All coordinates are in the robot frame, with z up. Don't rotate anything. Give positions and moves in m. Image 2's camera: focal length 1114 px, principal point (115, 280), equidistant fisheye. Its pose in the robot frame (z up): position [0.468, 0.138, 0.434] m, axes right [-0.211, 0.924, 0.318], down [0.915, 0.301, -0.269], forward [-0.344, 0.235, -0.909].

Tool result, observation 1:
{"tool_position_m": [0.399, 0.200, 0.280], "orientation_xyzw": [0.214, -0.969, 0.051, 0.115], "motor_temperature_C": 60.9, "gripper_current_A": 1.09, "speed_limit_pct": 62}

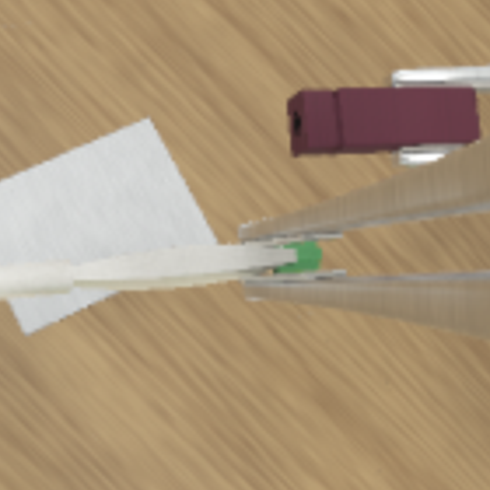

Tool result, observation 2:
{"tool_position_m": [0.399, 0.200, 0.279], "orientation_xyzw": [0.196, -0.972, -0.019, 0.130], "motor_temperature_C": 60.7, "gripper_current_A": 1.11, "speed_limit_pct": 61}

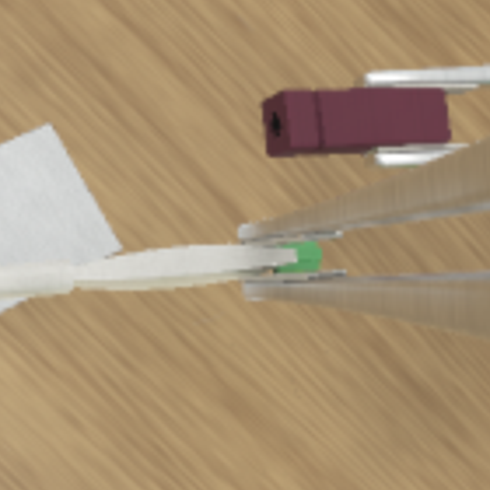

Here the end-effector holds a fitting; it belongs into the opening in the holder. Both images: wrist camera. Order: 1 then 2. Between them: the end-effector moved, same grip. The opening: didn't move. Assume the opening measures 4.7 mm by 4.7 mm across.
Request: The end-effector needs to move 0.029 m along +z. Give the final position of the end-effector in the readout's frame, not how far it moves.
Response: [0.399, 0.200, 0.308]
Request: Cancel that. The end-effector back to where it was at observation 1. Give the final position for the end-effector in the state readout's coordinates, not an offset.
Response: [0.399, 0.200, 0.280]
